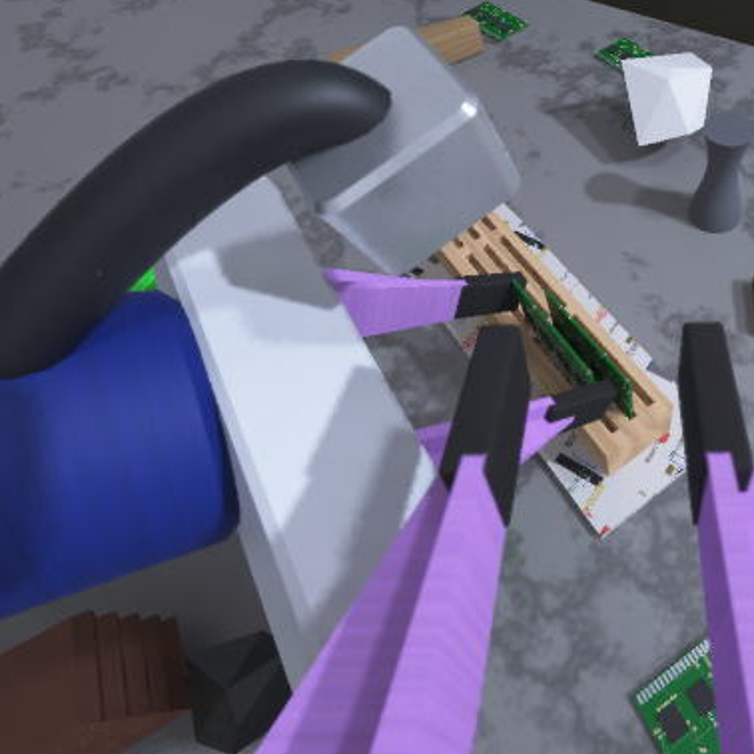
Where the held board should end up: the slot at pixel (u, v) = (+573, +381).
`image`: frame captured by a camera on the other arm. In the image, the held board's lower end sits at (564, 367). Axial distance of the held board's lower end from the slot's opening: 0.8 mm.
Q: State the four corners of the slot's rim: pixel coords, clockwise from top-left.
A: (533, 339), (539, 335), (618, 428), (611, 433)
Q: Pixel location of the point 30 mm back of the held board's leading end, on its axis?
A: (551, 329)
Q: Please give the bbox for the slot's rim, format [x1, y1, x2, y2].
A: [533, 335, 618, 433]
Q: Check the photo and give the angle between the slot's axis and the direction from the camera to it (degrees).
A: 29°
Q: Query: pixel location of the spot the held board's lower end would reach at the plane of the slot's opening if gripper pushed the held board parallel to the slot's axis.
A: (564, 368)
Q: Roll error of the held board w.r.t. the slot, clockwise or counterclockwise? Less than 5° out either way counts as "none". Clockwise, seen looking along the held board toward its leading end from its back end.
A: none
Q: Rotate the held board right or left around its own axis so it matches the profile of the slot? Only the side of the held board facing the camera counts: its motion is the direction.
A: right
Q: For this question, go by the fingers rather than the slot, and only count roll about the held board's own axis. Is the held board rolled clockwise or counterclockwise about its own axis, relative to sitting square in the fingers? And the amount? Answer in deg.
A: 0°
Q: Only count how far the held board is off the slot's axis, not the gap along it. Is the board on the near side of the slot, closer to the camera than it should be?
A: No
